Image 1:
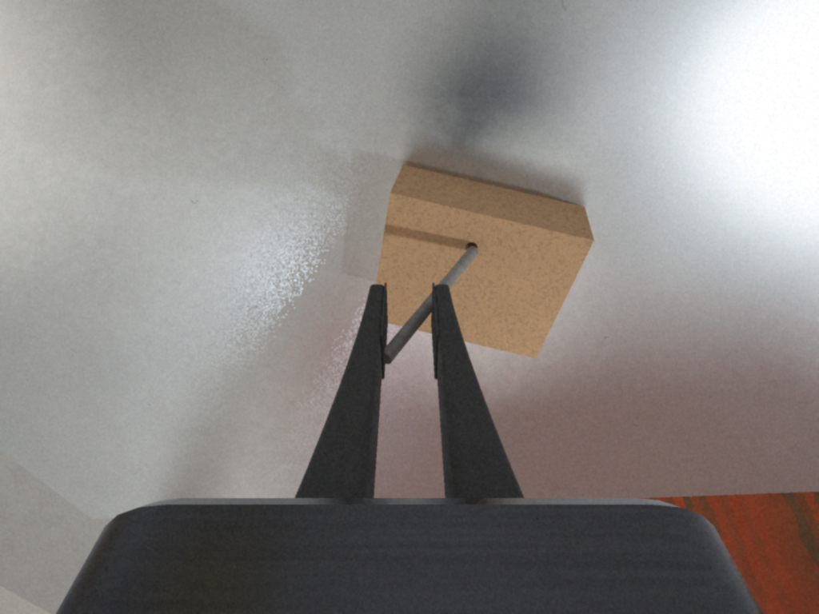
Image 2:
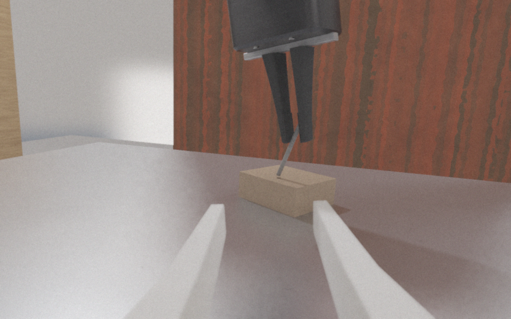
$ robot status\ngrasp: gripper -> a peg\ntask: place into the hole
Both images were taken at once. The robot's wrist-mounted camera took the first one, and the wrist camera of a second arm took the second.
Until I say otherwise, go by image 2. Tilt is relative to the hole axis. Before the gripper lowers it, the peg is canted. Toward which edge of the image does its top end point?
Right
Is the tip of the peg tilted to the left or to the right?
The tip is tilted to the left.
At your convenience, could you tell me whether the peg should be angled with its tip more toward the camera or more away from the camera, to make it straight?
Toward
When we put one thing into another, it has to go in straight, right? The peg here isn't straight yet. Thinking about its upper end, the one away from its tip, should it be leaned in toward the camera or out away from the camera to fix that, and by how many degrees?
Out away from the camera, 9 degrees.
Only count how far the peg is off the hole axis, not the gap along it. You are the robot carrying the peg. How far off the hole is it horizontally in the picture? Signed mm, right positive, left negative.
-0.7 mm
